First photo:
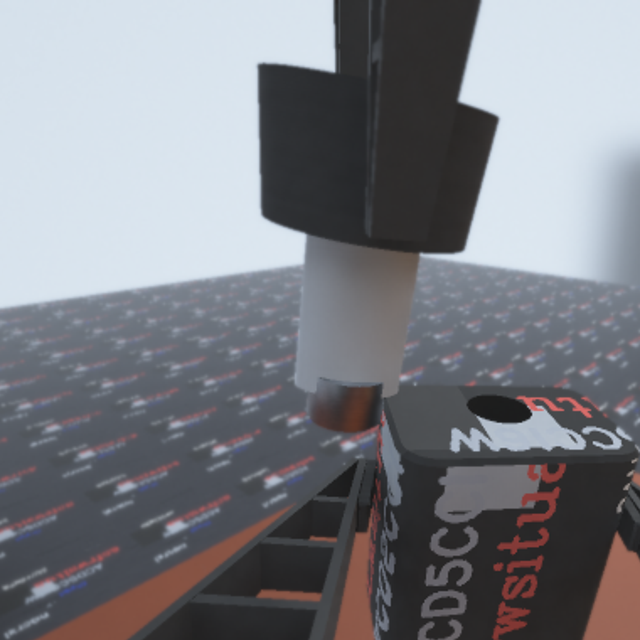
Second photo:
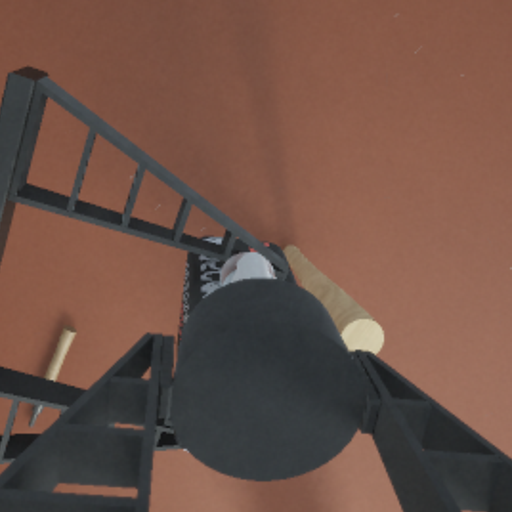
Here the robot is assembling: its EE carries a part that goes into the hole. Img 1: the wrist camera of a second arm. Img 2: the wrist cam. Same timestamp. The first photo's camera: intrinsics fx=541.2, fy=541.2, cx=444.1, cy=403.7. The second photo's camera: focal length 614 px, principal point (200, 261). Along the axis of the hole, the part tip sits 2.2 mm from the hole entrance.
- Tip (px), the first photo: (343, 415)
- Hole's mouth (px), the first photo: (499, 408)
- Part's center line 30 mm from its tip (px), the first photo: (365, 242)
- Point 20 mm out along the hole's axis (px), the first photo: (515, 313)
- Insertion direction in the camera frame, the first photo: [-0.12, 0.90, 0.41]
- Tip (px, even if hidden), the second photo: (247, 275)
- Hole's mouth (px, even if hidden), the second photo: (256, 386)
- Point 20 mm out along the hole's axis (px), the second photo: (265, 433)
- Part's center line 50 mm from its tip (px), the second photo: (267, 406)
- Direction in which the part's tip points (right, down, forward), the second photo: [0.00, -0.42, 0.91]
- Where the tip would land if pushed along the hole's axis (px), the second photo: (246, 272)
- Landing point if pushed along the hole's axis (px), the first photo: (343, 426)
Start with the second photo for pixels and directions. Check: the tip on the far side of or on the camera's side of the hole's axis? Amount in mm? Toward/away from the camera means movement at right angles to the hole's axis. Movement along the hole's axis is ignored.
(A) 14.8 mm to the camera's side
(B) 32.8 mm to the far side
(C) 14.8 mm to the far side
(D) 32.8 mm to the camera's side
D
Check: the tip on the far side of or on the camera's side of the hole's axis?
Camera's side
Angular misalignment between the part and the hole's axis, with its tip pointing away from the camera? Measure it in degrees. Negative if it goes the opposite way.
-3
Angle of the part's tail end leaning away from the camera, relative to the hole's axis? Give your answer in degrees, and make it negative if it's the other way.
+3
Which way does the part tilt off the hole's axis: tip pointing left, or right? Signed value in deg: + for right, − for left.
+2
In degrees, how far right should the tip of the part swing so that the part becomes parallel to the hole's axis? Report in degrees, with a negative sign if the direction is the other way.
-2
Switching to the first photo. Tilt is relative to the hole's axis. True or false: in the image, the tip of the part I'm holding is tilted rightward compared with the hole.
False
